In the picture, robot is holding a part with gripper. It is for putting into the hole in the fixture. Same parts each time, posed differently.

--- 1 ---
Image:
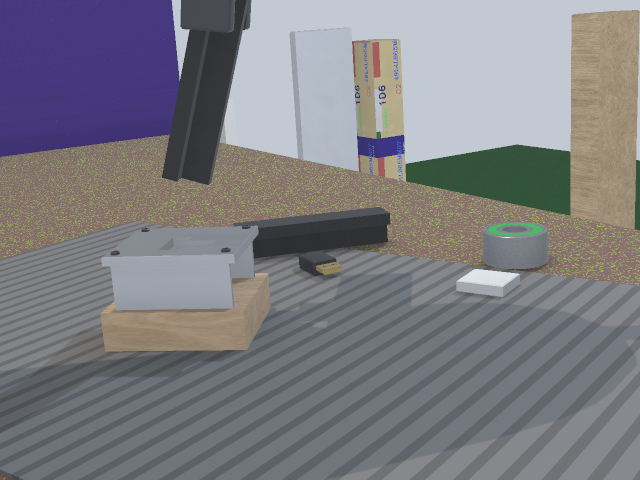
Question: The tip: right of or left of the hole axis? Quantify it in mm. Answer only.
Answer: Right, 3 mm

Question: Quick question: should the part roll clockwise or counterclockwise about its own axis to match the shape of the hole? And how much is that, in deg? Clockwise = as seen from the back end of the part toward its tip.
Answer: Clockwise, 1°

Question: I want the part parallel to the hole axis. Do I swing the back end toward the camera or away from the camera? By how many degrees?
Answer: Away, 8°

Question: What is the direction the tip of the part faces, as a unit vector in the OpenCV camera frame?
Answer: [-0.23, 0.92, 0.31]

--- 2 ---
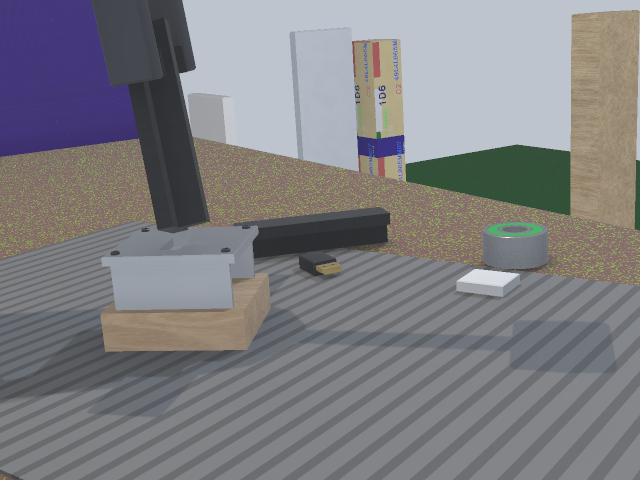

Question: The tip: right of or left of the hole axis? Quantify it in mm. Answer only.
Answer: 0 mm

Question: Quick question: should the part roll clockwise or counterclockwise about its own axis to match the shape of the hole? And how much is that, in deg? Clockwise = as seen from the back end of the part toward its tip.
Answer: 0°

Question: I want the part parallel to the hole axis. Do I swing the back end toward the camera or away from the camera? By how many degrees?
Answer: Toward, 21°

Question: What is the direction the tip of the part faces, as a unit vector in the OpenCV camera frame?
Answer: [0.22, 0.97, -0.10]

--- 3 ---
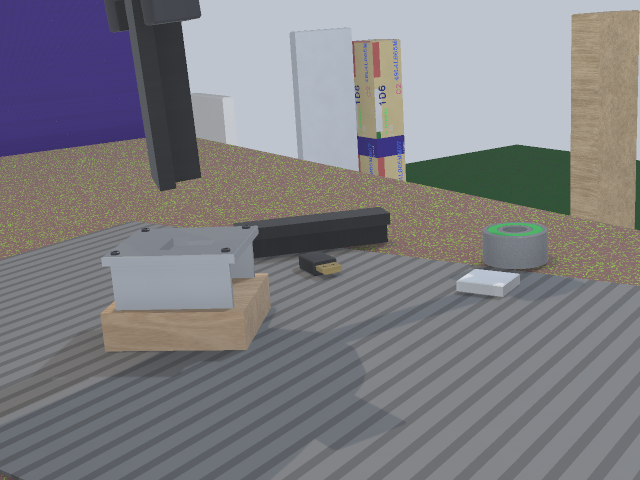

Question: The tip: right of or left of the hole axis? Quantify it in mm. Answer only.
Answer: Left, 3 mm

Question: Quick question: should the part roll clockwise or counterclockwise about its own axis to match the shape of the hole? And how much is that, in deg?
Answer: Clockwise, 28°

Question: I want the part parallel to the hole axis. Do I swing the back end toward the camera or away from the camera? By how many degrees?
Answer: Away, 11°

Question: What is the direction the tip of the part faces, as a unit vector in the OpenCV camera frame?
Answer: [0.06, 0.90, 0.42]

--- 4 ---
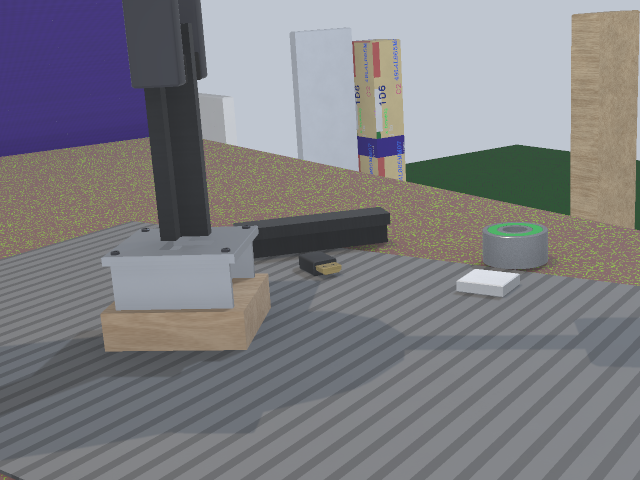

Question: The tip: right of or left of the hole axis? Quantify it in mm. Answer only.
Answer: 0 mm

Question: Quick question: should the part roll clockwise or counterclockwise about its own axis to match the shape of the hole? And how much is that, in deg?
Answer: 0°

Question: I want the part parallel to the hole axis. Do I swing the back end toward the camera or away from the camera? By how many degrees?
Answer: 0°

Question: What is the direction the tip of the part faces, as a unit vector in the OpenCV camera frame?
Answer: [0.06, 0.97, 0.24]

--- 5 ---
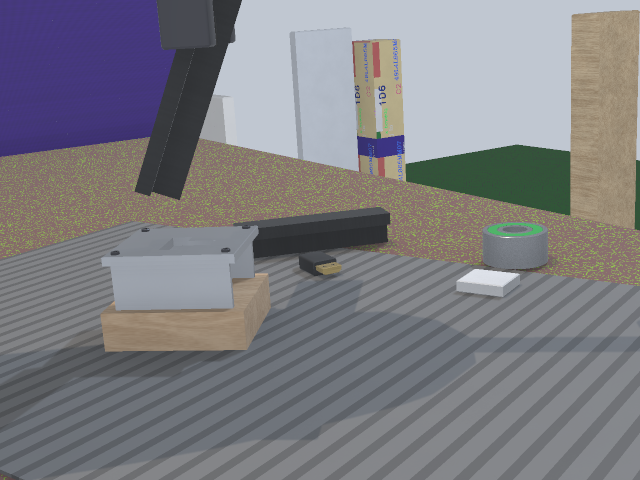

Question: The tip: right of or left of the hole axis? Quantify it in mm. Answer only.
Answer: Left, 13 mm

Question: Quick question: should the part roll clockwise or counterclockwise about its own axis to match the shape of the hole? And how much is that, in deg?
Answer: Clockwise, 13°

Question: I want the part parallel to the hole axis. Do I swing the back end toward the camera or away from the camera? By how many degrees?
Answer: Away, 8°

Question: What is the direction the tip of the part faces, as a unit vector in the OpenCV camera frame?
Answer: [-0.33, 0.90, 0.29]

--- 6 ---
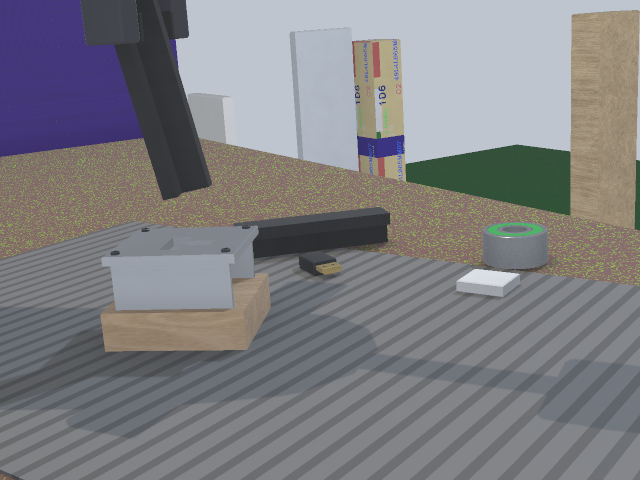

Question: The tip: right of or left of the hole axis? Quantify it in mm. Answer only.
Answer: Right, 3 mm

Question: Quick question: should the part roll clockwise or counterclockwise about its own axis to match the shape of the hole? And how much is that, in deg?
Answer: Counterclockwise, 1°

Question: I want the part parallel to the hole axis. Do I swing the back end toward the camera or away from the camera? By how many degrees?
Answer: 0°

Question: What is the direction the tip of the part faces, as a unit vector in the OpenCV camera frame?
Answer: [0.25, 0.93, 0.27]
